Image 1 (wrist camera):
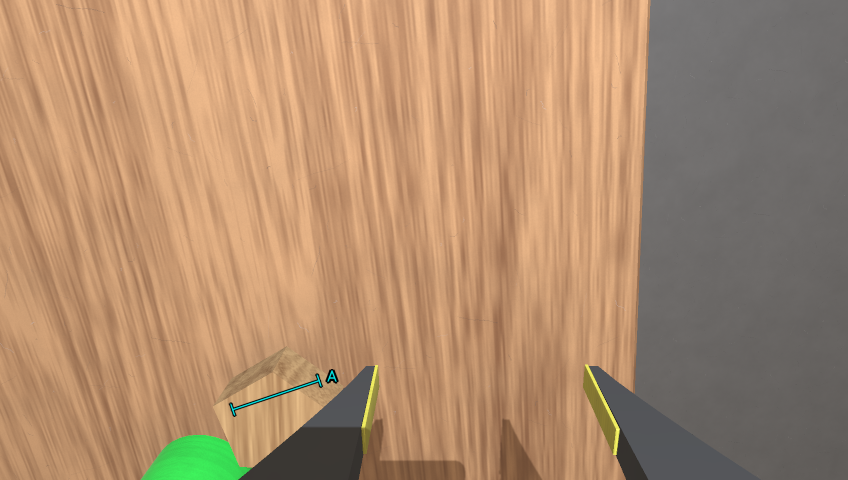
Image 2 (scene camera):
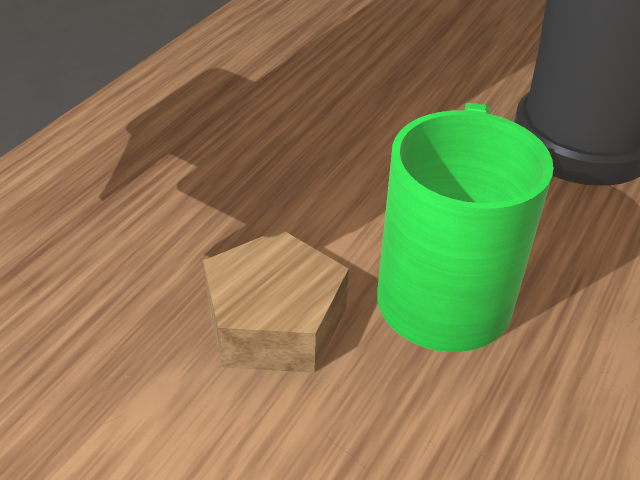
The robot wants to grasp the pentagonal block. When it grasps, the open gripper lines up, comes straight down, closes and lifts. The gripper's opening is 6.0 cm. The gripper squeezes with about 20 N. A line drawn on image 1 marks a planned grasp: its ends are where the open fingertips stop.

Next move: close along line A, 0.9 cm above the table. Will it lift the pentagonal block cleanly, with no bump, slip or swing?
No.
